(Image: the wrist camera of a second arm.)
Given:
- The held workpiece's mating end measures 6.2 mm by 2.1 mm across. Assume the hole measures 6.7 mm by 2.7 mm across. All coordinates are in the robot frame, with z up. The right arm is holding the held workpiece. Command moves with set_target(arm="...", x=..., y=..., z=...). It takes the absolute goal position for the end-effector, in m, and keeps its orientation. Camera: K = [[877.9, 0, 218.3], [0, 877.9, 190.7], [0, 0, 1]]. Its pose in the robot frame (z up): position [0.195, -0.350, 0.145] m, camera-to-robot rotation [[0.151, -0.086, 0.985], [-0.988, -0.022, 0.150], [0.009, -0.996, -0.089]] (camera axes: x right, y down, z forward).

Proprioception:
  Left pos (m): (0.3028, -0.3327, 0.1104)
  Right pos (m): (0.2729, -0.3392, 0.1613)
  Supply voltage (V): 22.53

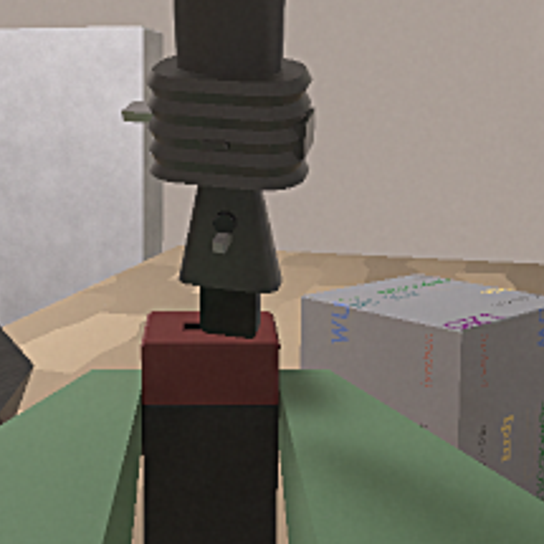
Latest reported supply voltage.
22.53 V
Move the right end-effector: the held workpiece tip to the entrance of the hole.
set_target(arm="right", x=0.2839, y=-0.3352, z=0.1590)
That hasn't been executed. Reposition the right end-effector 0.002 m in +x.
set_target(arm="right", x=0.2749, y=-0.3392, z=0.1613)
